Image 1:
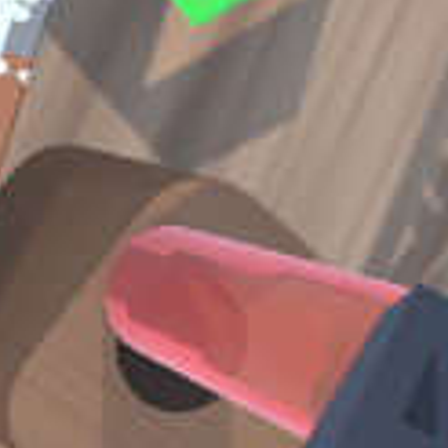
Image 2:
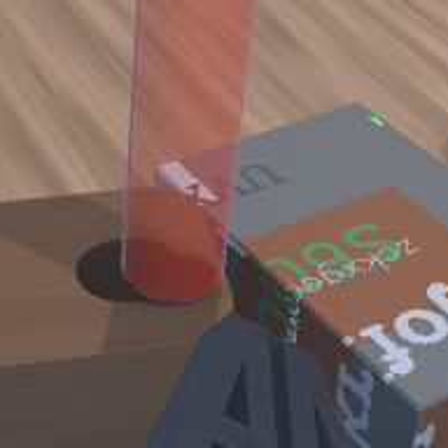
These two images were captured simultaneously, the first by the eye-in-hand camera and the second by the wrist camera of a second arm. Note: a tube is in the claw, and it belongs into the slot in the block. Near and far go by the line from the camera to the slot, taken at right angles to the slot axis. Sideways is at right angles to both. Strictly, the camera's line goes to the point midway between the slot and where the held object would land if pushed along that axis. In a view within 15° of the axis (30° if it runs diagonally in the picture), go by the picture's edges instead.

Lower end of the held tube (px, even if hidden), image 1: (167, 291)
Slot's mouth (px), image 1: (183, 344)
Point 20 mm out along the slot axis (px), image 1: (249, 375)
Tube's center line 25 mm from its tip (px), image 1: (234, 317)
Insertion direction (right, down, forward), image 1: [-0.53, -0.21, 0.82]
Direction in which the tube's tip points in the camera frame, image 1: [-0.46, -0.17, 0.87]
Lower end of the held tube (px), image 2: (172, 274)
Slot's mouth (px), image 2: (129, 269)
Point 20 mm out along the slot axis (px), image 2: (125, 164)
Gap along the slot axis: 0.8 mm
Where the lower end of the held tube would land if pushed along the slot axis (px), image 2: (172, 278)
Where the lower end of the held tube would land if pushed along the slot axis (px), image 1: (164, 290)

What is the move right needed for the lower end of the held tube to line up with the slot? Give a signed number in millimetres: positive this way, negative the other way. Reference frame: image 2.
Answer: -6.8

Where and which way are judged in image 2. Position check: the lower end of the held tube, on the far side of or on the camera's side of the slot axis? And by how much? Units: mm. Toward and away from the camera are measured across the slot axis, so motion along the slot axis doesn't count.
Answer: 2.8 mm to the camera's side

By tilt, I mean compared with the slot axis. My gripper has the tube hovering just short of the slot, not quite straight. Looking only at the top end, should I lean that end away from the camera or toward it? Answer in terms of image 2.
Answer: Toward the camera.

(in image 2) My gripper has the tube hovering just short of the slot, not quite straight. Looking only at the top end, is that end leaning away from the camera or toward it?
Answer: Away from the camera.

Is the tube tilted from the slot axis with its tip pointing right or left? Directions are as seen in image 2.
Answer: Left

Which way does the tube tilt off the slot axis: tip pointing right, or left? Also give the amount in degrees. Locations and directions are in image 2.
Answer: 5° left
